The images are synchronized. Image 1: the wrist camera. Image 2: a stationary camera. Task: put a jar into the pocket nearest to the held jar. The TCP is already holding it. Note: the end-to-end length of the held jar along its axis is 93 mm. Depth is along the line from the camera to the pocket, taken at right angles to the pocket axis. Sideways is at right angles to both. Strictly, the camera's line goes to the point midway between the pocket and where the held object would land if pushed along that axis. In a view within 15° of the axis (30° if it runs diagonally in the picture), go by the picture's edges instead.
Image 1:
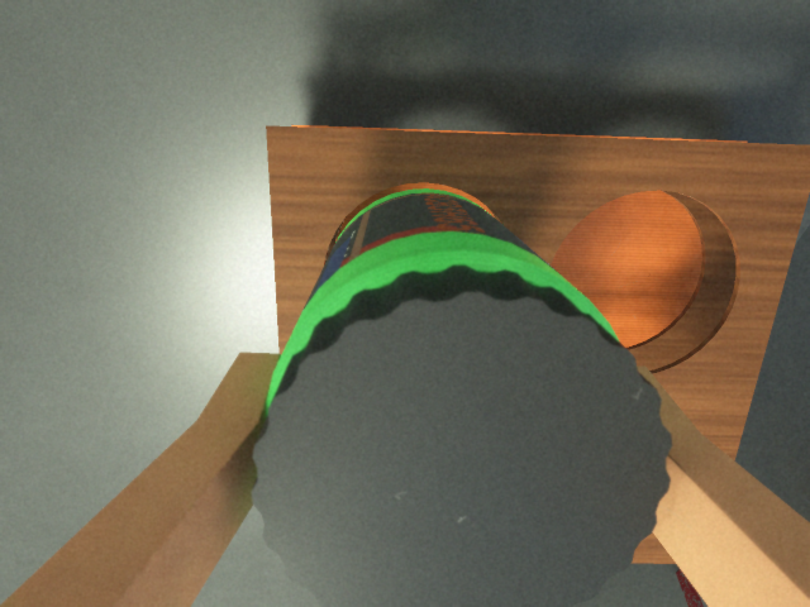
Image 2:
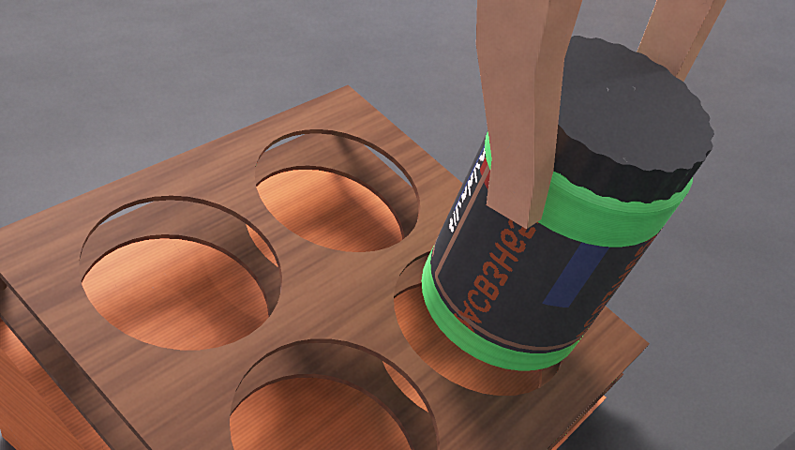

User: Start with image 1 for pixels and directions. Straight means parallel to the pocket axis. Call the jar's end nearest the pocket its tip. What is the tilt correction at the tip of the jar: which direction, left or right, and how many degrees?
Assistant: Right, 2°

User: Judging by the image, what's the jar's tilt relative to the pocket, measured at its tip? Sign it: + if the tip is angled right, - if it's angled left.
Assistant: -2°

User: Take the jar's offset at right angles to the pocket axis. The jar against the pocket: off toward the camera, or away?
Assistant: toward the camera
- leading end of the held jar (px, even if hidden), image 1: (422, 284)
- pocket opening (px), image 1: (421, 282)
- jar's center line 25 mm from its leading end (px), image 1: (428, 312)
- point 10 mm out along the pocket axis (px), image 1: (422, 292)
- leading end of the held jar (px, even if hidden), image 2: (500, 301)
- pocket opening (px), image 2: (481, 316)
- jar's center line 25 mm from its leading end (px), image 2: (527, 256)
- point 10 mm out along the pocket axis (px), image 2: (491, 299)
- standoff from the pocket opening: 12.2 mm
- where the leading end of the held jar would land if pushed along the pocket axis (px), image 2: (487, 322)
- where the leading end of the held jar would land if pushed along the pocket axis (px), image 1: (421, 273)
